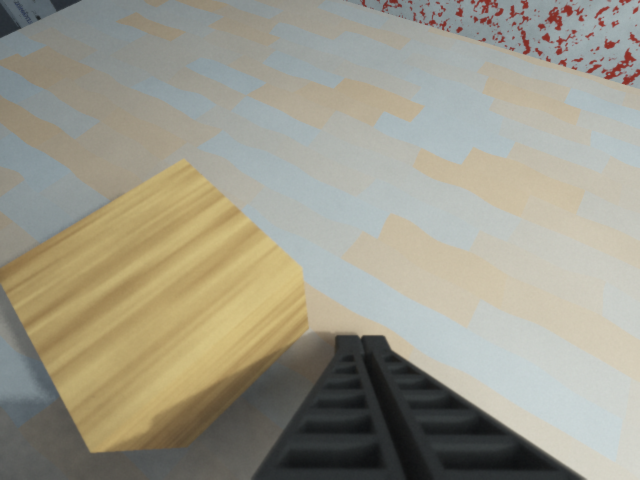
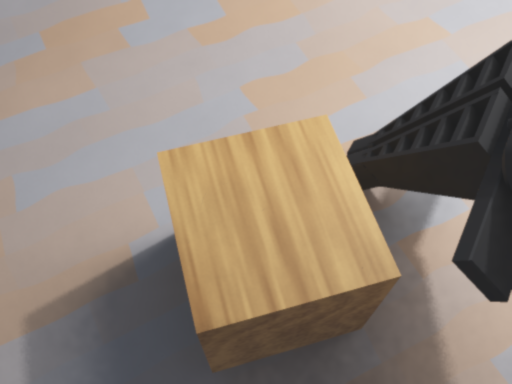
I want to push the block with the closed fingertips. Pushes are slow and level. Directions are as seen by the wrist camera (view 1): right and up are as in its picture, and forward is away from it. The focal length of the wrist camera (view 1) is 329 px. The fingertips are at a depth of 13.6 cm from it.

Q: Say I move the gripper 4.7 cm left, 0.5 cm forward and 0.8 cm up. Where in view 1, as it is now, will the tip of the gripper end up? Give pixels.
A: (247, 330)

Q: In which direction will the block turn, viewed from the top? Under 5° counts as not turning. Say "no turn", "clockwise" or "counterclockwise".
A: counterclockwise
